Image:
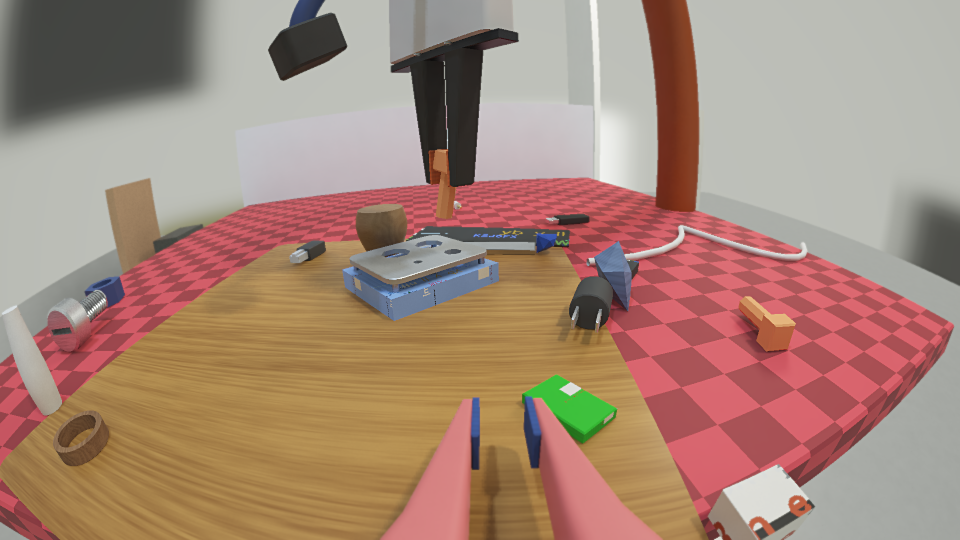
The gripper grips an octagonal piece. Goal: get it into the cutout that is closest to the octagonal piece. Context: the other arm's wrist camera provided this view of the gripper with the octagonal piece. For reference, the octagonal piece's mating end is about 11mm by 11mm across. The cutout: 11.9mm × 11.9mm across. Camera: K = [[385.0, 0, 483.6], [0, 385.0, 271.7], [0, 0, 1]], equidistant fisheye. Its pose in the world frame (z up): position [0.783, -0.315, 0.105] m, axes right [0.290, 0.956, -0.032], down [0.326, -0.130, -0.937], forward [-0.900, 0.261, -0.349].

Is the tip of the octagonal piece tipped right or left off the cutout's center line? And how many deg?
10 degrees left
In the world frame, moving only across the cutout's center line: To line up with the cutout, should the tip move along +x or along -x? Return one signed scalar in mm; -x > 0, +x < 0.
2.3
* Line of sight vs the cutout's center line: 73 degrees
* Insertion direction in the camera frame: [0.03, 0.94, 0.35]
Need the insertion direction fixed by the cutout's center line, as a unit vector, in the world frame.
[0.00, 0.00, -1.00]
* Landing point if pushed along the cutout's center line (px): [446, 253]
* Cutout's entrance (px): [452, 251]
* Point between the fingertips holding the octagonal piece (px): [449, 184]
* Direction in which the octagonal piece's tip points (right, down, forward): [-0.15, 0.92, 0.36]
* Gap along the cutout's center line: 26.5 mm
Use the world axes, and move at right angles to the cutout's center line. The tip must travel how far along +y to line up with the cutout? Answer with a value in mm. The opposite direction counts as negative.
5.2
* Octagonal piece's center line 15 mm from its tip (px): [446, 195]
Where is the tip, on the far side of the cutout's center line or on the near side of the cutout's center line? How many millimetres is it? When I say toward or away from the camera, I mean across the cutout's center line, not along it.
Can't tell exactly from this view: somewhere between 8.0 mm to the near side and 2.0 mm to the far side. I'd look again from closer, or from another side.
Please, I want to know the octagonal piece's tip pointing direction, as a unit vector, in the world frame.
[-0.07, -0.17, -0.98]
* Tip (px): [444, 216]
